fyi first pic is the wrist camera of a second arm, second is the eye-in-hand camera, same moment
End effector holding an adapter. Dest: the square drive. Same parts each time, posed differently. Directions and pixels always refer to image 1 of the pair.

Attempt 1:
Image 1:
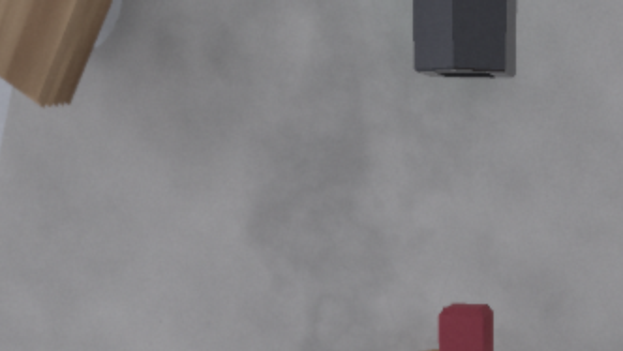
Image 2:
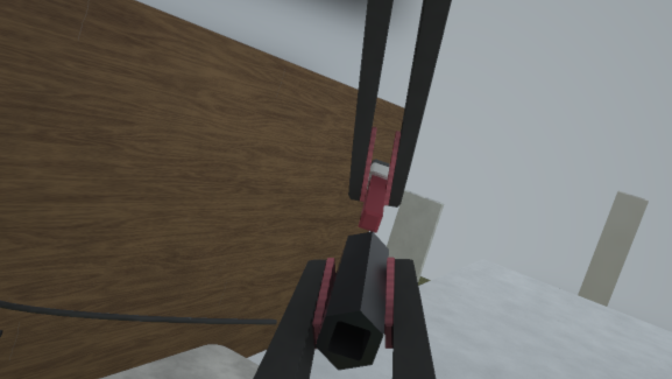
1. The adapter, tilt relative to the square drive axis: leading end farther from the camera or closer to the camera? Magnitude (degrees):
0°
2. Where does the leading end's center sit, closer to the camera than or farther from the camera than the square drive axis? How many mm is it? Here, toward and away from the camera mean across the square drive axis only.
0 mm
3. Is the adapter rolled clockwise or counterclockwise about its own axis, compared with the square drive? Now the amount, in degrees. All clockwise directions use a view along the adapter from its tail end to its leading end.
0°
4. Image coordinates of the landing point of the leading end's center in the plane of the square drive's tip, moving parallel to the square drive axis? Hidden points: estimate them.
(466, 305)
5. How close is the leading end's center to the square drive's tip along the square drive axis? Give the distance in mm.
28 mm

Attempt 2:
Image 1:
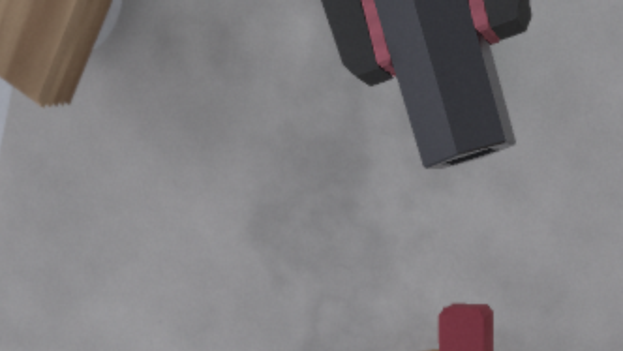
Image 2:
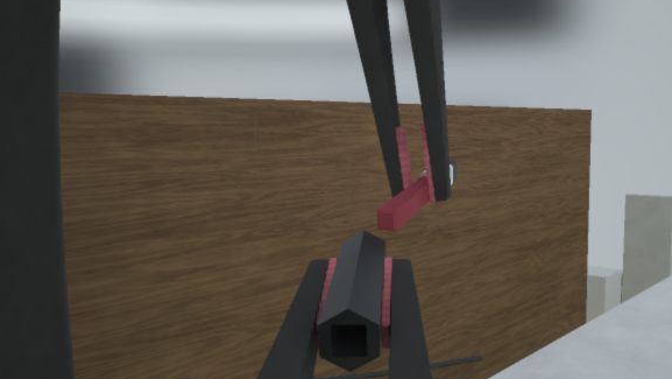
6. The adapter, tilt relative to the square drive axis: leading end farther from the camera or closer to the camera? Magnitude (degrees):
5° closer
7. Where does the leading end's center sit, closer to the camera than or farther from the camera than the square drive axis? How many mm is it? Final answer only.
4 mm farther
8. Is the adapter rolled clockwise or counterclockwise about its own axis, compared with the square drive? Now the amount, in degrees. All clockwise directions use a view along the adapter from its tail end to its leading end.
1° clockwise
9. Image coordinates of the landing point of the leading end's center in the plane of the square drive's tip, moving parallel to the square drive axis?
(471, 302)
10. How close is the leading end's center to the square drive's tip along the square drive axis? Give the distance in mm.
19 mm

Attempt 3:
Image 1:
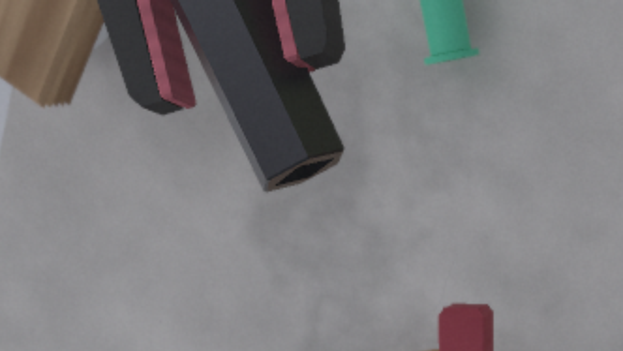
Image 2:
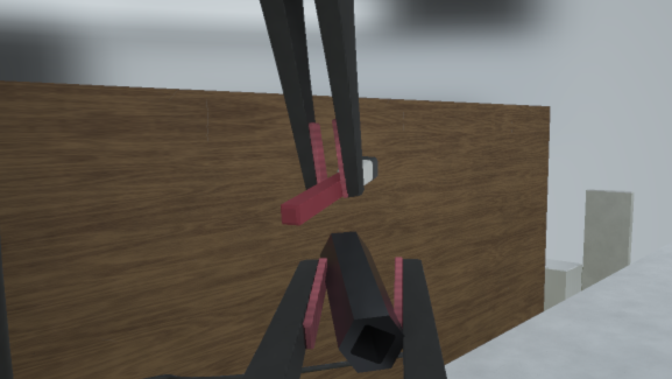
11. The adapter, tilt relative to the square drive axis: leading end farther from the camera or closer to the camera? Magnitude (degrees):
11° closer
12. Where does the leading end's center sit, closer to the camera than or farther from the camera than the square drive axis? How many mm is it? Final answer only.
11 mm farther
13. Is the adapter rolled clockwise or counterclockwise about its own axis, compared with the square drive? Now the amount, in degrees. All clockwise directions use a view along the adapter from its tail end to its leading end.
29° clockwise
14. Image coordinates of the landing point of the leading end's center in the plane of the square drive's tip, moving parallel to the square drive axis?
(311, 294)
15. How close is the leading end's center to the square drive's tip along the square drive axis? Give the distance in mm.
16 mm

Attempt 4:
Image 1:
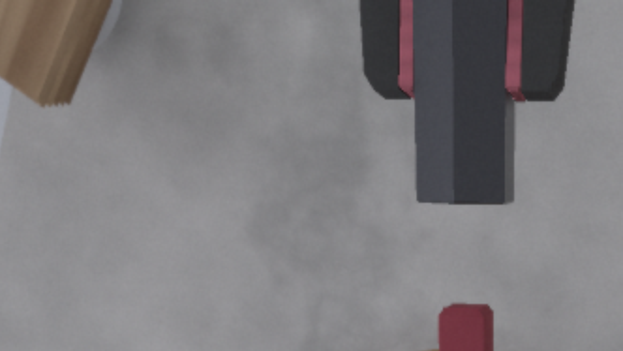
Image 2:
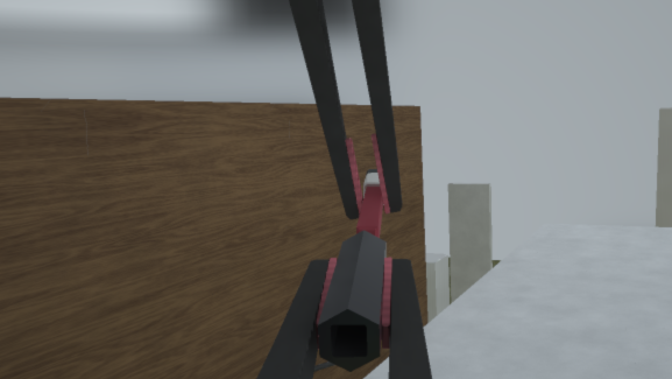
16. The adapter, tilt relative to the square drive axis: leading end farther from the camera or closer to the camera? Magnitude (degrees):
0°
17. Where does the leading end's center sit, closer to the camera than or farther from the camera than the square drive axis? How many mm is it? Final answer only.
0 mm
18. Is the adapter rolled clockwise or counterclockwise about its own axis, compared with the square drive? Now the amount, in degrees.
0°
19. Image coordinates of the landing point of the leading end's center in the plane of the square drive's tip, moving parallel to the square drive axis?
(466, 305)
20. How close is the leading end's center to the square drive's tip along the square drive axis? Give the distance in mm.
13 mm

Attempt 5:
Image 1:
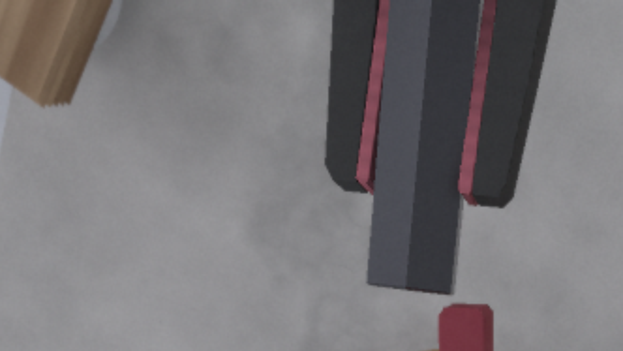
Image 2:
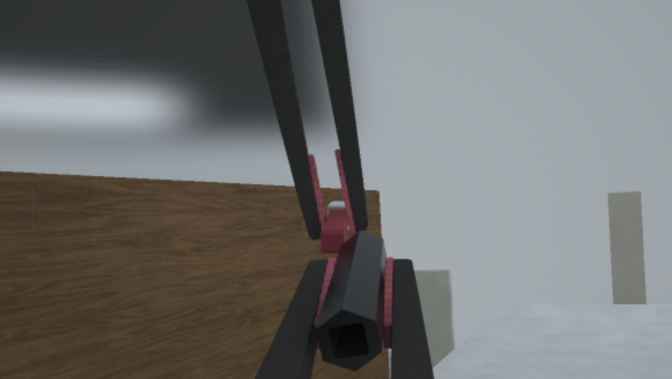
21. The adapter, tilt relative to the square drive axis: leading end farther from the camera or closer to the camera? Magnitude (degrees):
8° closer
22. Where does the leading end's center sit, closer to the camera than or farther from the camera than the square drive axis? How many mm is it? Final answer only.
5 mm farther
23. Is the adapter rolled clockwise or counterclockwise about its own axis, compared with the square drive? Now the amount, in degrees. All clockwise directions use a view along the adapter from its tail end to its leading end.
9° counterclockwise
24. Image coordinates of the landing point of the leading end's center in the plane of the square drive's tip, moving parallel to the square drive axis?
(411, 300)
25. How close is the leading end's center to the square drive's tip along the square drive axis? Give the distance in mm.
1 mm
